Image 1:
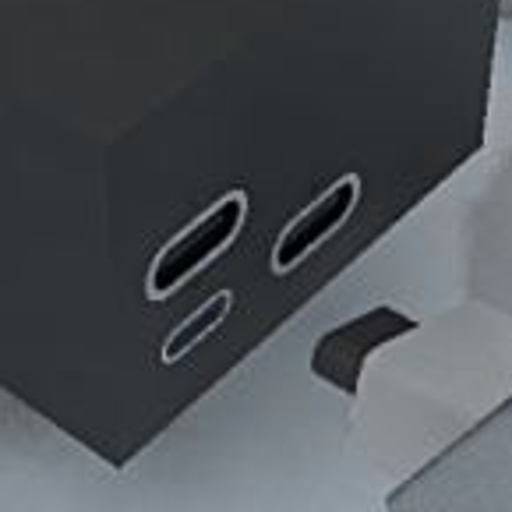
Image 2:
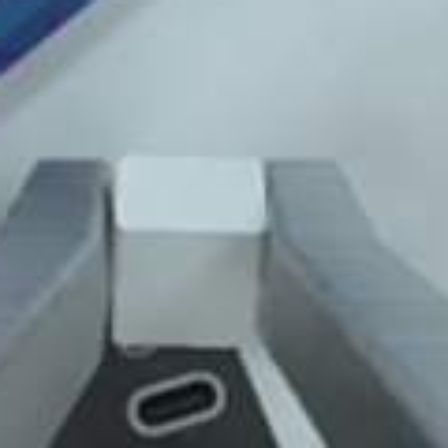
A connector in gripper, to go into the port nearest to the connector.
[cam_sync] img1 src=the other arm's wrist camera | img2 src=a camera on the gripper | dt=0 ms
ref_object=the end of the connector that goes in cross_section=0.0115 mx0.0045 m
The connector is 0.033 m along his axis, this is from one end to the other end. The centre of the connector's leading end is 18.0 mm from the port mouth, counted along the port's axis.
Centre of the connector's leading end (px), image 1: (349, 338)
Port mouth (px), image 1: (197, 244)
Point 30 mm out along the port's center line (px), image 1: (458, 408)
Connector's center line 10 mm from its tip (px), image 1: (439, 389)
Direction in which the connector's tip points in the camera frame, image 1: [-0.76, -0.39, 0.52]
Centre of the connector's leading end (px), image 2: (178, 335)
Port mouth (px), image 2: (176, 403)
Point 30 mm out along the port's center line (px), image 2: (178, 281)
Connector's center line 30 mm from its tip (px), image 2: (189, 209)
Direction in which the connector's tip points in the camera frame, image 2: [-0.05, 0.72, 0.69]
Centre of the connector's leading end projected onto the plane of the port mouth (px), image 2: (177, 404)
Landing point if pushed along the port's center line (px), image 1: (196, 242)
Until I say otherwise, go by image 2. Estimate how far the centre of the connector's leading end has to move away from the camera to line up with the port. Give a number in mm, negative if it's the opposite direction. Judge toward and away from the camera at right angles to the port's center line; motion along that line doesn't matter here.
0.2
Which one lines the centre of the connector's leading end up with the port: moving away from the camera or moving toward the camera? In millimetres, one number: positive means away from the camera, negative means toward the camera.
0.2
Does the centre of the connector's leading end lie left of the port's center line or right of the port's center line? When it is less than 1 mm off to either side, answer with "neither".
neither
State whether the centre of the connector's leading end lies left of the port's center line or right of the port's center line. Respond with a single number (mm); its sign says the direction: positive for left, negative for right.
-0.1
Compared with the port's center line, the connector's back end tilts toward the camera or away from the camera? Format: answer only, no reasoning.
Toward
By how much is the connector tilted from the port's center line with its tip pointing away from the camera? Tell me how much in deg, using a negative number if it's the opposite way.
4
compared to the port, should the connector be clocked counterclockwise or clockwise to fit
counterclockwise
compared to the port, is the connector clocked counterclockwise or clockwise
clockwise
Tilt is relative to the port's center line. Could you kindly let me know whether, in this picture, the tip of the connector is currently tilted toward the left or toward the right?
The tip is tilted toward the left.
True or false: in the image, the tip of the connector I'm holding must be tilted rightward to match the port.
True
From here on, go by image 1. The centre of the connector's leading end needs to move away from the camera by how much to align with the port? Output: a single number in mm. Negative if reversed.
0.2
